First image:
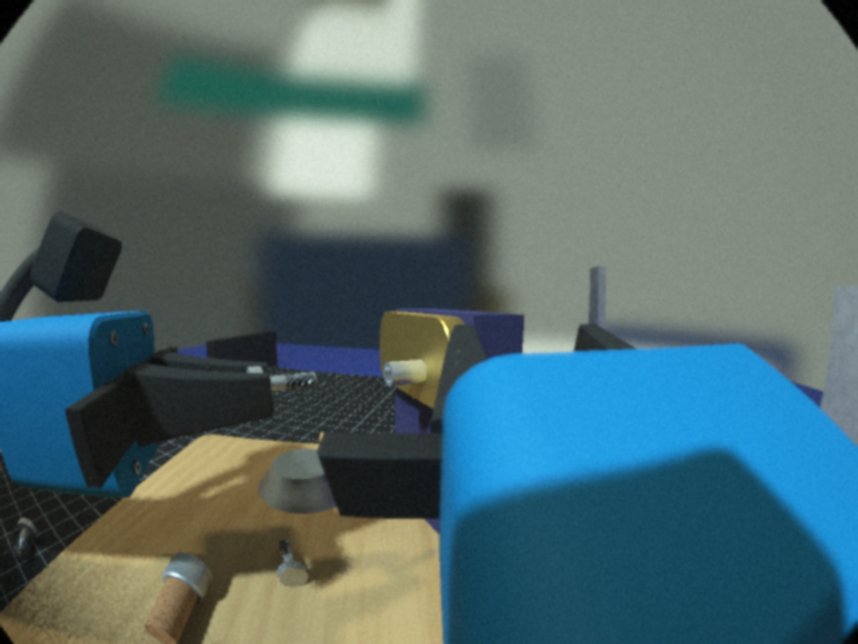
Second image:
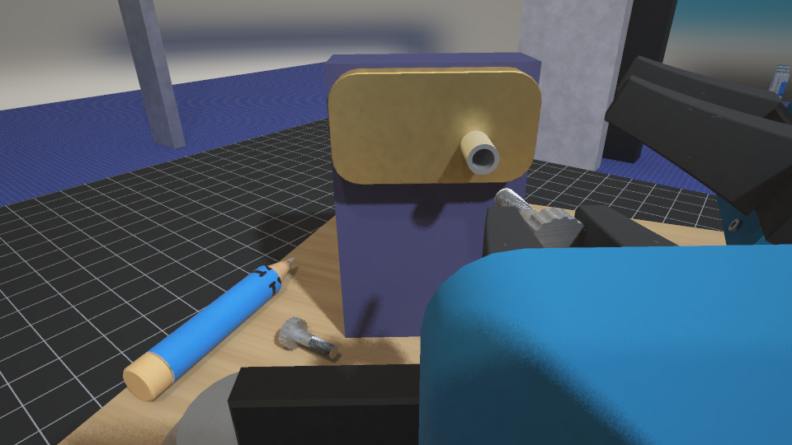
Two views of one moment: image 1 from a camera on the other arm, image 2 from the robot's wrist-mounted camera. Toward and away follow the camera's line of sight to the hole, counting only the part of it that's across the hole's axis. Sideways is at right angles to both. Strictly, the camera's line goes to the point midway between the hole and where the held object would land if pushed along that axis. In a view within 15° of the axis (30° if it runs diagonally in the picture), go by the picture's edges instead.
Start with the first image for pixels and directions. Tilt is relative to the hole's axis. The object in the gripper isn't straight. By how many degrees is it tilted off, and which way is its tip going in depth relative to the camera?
11°, tip away from the camera
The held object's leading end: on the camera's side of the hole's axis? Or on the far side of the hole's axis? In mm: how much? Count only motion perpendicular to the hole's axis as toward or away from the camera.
Far side, 0.4 mm
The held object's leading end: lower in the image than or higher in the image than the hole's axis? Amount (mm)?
Higher, 0.6 mm
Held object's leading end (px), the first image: (314, 378)
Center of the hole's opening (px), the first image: (388, 374)
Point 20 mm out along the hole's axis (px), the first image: (344, 377)
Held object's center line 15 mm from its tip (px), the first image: (279, 382)
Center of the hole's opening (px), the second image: (483, 159)
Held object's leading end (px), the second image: (504, 198)
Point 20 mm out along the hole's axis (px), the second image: (496, 181)
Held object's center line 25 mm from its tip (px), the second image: (552, 242)
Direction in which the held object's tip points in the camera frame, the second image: [-0.21, -0.44, 0.88]
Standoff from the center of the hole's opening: 32.8 mm
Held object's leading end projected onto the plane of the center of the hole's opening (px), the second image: (481, 158)
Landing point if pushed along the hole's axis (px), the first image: (387, 373)
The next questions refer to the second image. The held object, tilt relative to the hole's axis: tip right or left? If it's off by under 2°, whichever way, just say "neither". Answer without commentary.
Left
